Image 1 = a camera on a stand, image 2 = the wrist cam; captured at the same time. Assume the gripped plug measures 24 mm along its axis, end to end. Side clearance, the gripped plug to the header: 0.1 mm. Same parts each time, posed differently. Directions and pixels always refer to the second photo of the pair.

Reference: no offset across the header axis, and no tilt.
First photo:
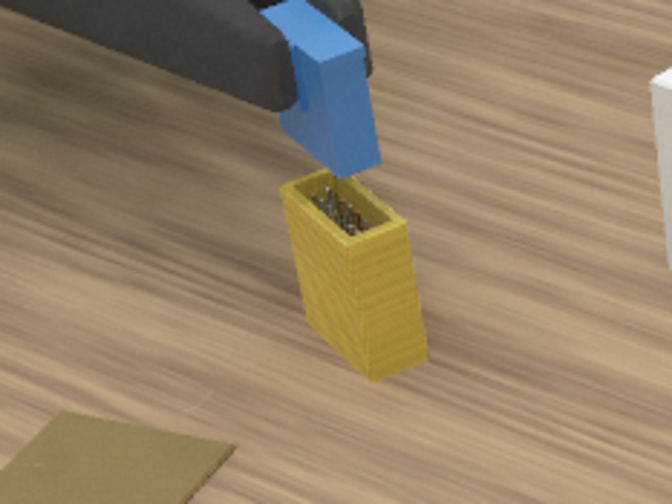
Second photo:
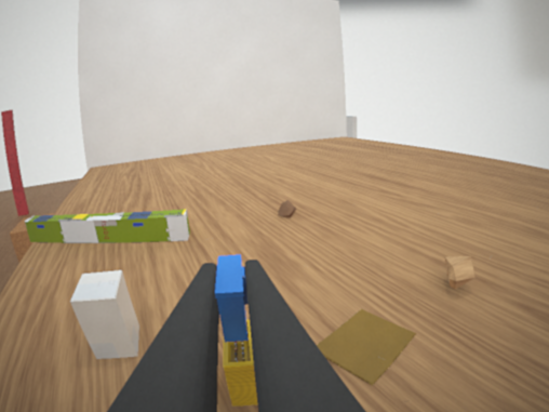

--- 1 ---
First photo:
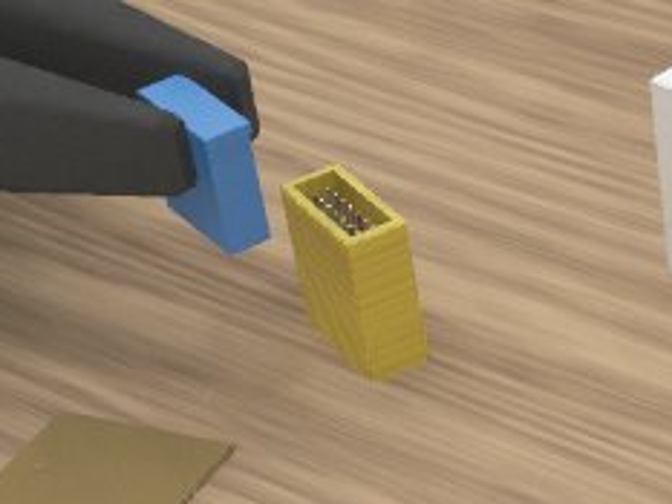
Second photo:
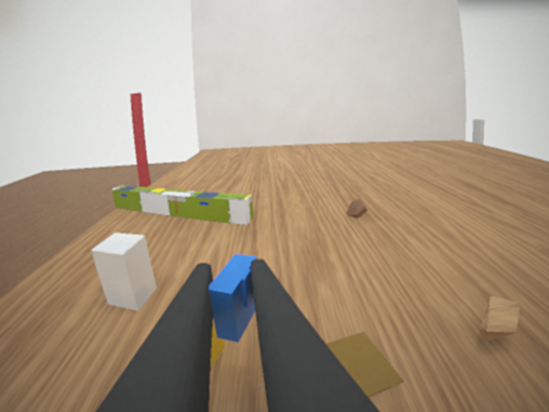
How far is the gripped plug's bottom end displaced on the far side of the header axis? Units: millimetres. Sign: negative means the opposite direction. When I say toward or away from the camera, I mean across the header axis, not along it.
-14.0
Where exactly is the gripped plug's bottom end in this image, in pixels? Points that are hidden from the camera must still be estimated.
(239, 320)
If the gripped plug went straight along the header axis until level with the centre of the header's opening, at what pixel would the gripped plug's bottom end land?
(240, 330)
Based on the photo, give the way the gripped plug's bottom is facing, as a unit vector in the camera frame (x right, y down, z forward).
[0.05, 0.97, 0.22]
